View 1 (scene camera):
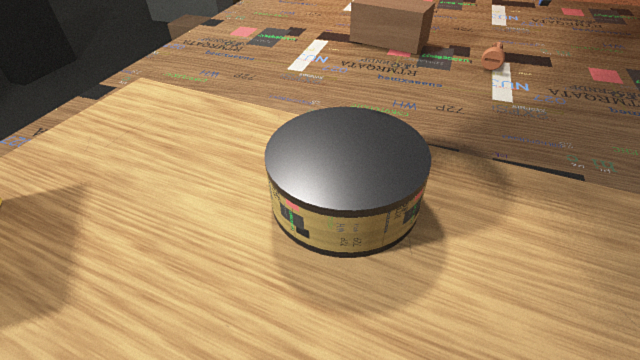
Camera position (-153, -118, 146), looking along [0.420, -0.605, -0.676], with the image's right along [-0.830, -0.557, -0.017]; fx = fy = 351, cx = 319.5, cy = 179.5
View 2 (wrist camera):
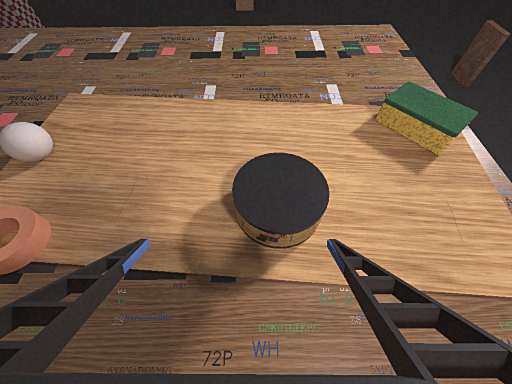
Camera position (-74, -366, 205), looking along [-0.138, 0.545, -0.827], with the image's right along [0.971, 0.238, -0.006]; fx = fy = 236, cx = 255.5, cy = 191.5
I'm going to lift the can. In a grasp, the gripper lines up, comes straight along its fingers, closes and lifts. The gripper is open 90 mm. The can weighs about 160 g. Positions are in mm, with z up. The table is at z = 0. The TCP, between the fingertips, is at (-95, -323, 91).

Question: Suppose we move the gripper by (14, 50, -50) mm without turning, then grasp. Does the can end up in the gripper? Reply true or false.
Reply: false
